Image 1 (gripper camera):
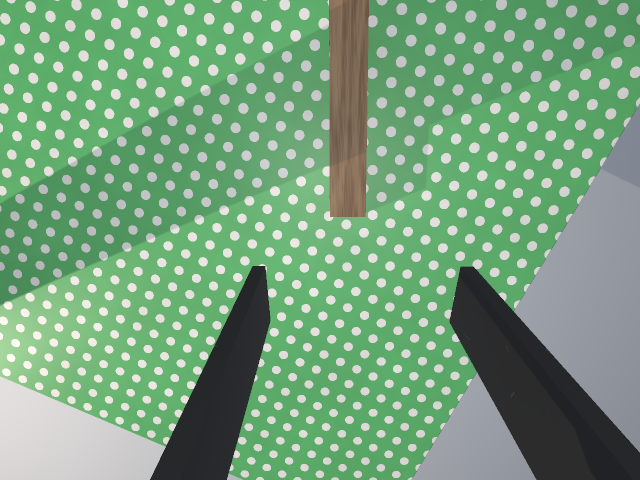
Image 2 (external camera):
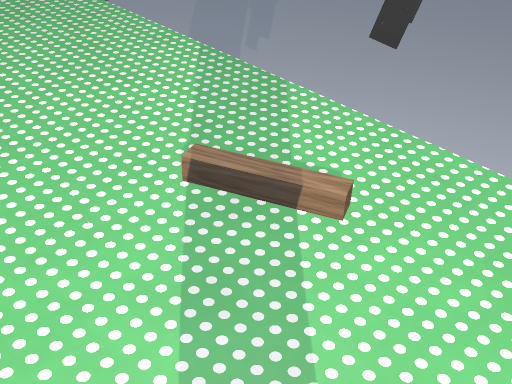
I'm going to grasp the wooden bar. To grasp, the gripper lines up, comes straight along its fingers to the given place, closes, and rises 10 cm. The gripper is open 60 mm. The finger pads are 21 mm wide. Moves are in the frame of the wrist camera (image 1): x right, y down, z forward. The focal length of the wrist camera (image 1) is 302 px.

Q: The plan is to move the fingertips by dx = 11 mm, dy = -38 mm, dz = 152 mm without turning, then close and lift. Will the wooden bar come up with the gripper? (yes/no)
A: yes

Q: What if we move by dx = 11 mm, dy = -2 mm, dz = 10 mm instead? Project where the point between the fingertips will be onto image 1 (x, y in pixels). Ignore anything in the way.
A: (388, 284)

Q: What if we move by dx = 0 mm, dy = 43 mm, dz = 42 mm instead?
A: (348, 370)

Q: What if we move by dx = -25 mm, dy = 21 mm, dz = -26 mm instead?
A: (270, 402)

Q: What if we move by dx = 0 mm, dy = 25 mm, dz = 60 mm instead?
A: (345, 322)

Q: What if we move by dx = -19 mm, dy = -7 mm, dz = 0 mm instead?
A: (302, 274)

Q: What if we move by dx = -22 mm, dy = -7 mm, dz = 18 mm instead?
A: (296, 268)

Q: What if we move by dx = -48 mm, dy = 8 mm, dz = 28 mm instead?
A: (235, 302)

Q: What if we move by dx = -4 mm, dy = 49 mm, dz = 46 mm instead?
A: (338, 380)
